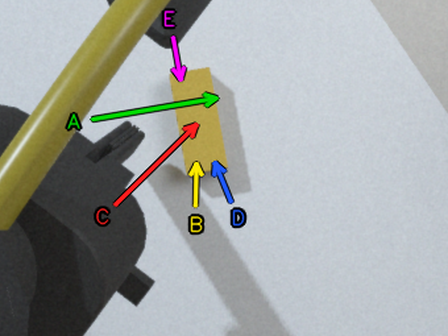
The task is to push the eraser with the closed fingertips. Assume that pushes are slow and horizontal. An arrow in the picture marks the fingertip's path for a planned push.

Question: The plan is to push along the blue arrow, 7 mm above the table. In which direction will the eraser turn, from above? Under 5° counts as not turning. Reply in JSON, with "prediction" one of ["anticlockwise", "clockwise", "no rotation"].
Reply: {"prediction": "no rotation"}
